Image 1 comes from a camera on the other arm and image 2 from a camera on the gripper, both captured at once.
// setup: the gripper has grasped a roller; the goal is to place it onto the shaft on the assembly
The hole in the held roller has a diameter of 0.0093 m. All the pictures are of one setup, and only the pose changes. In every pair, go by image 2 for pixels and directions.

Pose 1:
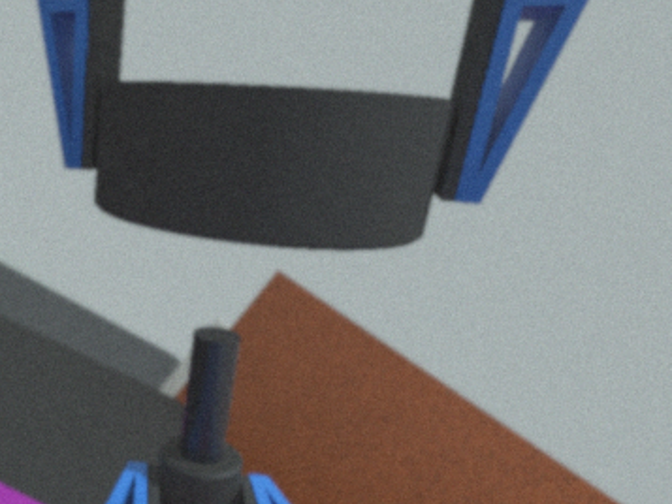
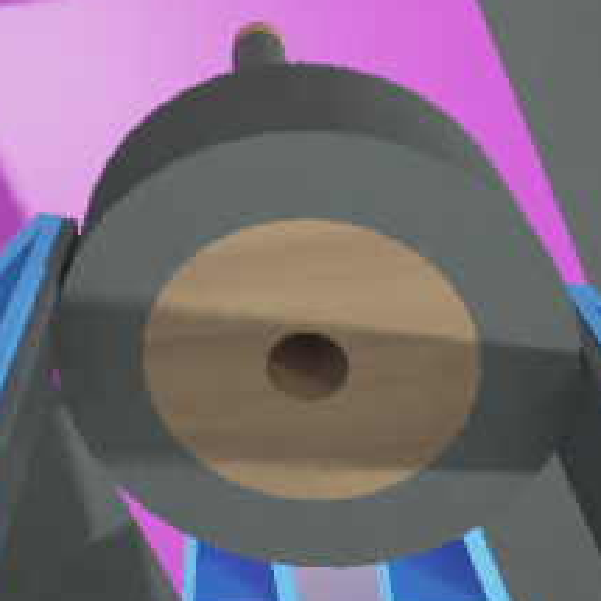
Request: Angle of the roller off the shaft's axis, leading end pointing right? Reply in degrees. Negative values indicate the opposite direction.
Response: -1

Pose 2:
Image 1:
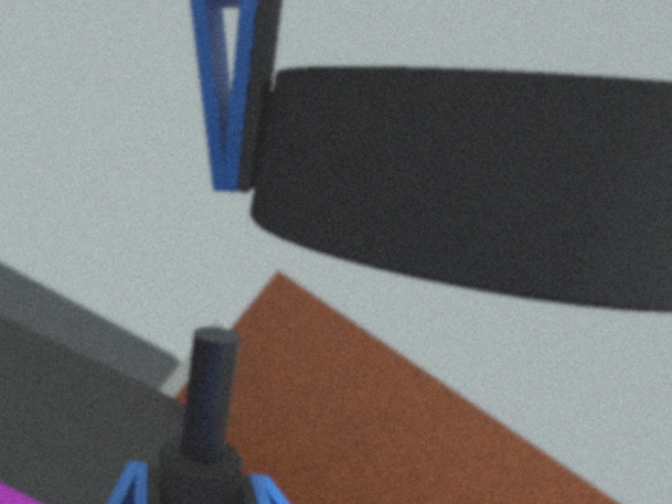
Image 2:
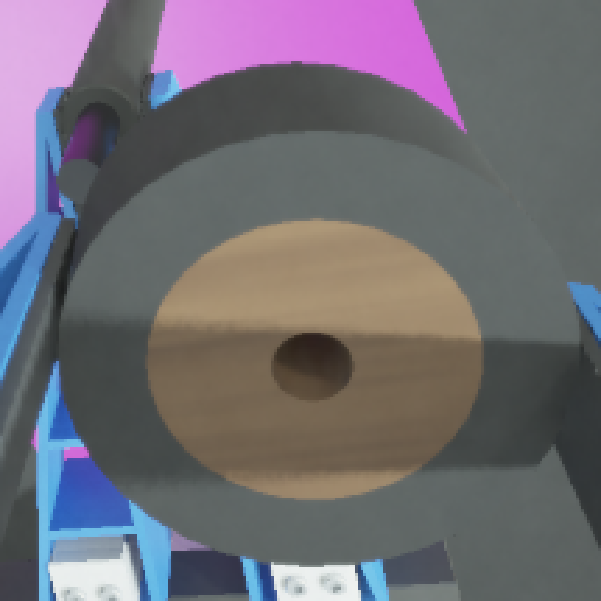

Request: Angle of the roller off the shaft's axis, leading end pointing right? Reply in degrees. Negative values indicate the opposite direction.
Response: -3

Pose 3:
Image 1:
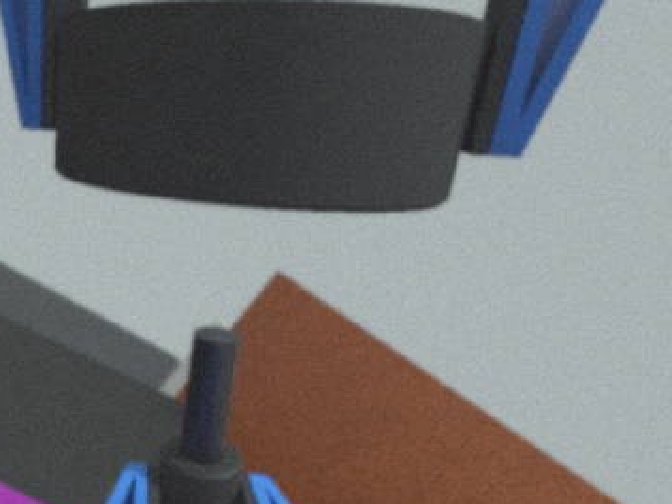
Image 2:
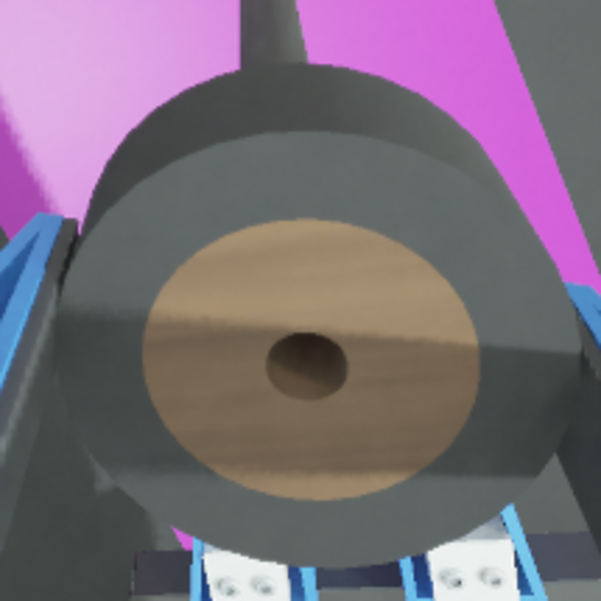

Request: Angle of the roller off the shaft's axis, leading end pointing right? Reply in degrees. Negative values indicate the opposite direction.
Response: 0

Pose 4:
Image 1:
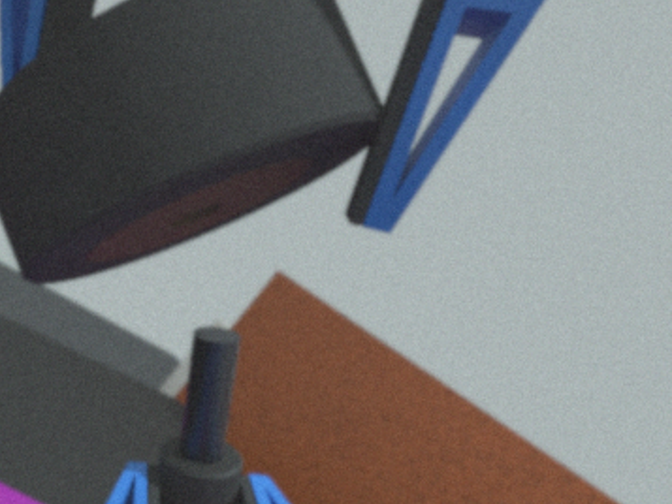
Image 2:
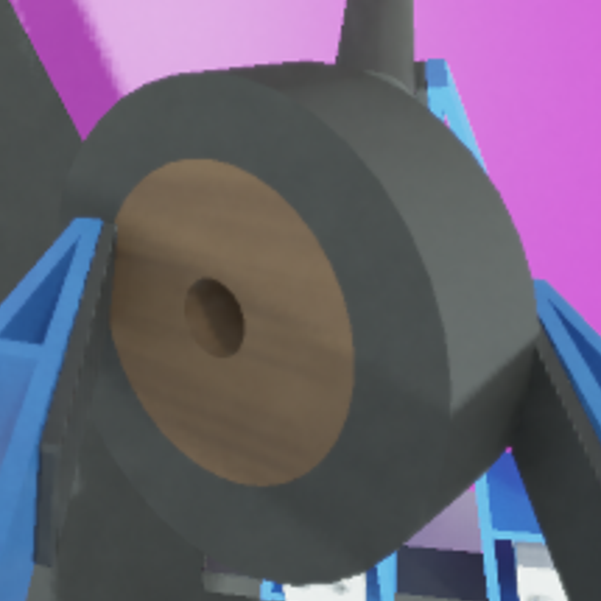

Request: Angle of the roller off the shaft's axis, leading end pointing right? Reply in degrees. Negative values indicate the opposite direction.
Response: 30

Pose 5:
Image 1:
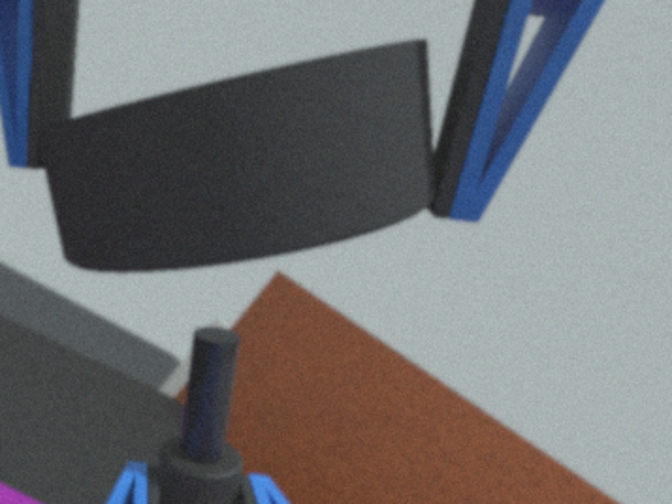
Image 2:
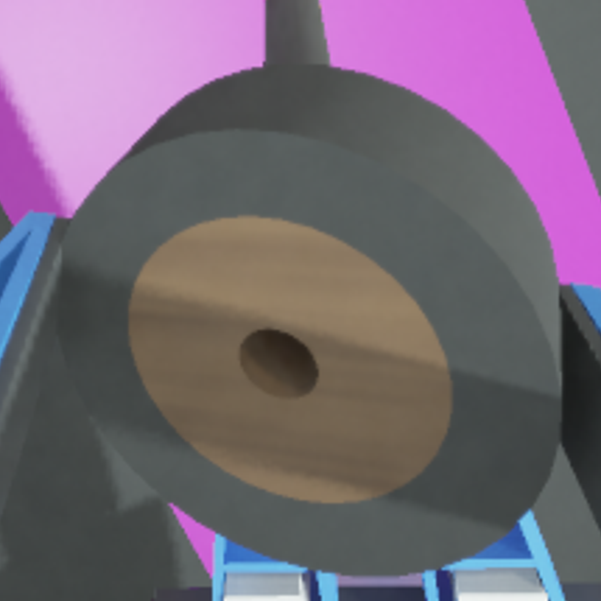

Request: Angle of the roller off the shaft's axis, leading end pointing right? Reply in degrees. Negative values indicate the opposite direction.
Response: 15

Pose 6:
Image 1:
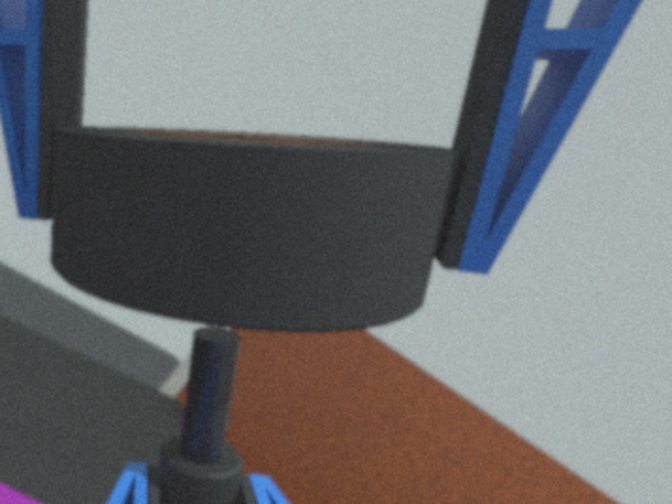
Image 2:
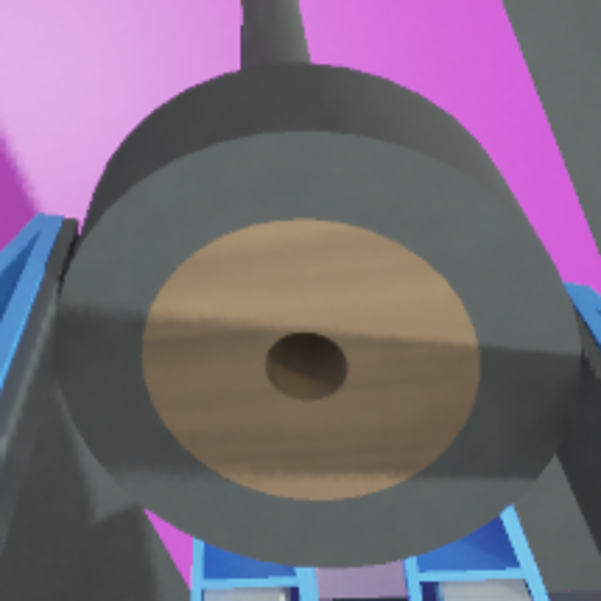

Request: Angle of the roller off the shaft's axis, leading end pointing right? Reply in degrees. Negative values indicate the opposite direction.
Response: 0
